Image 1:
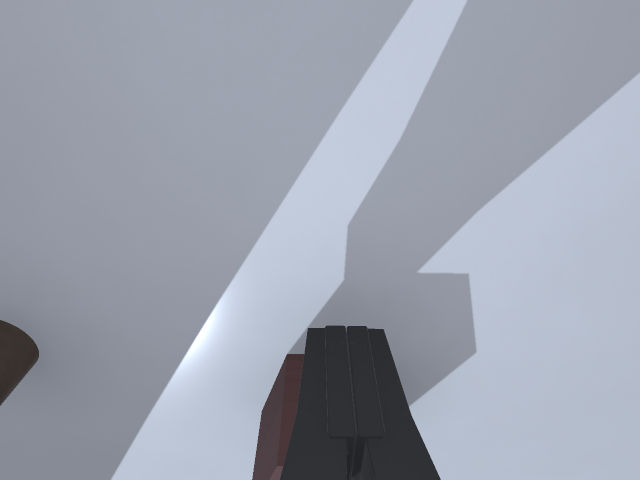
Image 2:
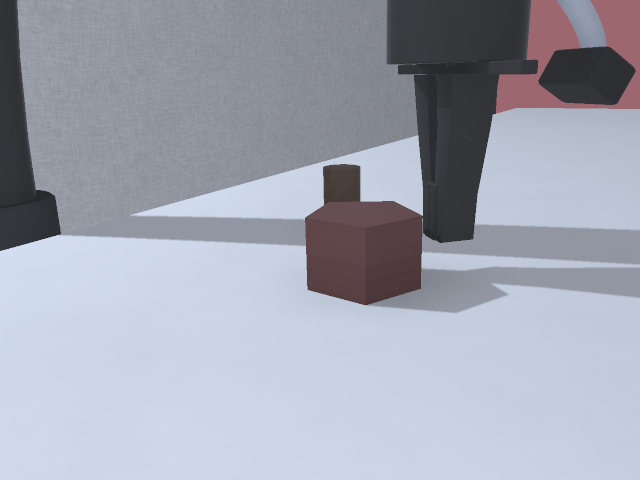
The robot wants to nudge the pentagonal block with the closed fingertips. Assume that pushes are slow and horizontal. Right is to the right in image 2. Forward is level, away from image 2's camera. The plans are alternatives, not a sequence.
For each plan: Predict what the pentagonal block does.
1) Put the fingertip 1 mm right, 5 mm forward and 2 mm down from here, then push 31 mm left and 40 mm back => It slides, and turns clockwise by about 35° (seen from above).
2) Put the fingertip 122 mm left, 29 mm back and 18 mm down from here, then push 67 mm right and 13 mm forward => It slides, and turns counterclockwise by about 10° (seen from above).
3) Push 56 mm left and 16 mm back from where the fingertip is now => It slides along with almost no turn.
